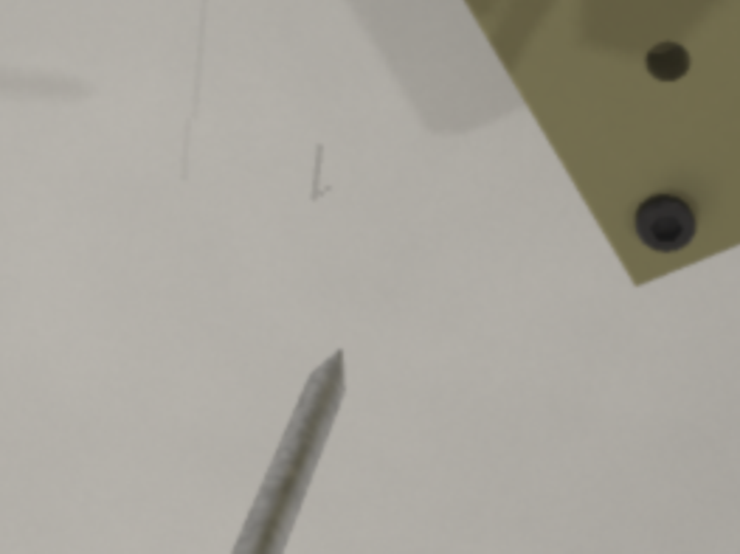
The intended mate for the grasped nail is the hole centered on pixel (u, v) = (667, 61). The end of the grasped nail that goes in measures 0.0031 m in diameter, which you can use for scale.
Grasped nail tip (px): (340, 351)
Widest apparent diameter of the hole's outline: 46 px
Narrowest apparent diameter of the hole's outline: 40 px
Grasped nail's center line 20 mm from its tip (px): (268, 526)
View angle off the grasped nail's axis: 37°
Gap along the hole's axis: 16.7 mm
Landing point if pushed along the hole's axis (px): (357, 238)
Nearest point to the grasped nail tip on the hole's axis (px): (702, 156)
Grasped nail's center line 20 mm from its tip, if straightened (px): (312, 542)
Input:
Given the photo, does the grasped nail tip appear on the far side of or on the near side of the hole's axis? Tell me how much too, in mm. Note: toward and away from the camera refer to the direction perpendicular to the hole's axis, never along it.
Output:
Far side, 17.0 mm
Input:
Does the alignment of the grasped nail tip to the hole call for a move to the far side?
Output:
No
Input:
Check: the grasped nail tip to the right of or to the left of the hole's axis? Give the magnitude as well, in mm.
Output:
Left, 28.6 mm
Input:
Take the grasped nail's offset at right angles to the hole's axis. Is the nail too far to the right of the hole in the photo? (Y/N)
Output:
N
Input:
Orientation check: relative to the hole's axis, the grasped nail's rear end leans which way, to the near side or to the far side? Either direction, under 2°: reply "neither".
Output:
Near side
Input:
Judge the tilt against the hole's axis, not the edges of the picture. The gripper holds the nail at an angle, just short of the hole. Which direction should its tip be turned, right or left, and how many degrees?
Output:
Left, 8 degrees
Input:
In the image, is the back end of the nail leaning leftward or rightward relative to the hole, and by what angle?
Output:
Leftward, 8°
